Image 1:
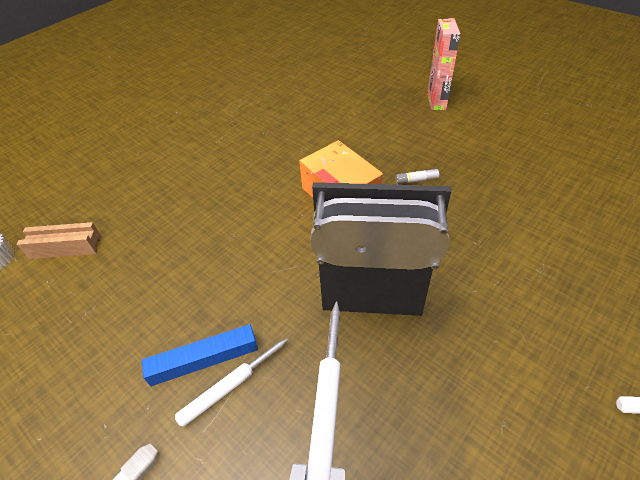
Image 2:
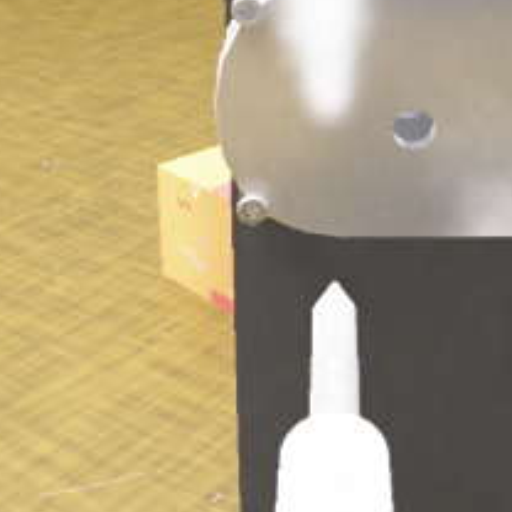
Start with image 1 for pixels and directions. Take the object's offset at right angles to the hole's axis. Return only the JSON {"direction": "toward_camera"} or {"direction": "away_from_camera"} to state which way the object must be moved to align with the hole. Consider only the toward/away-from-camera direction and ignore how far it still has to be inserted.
{"direction": "toward_camera"}
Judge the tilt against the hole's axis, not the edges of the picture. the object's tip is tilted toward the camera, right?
no
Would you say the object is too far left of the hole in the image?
Yes
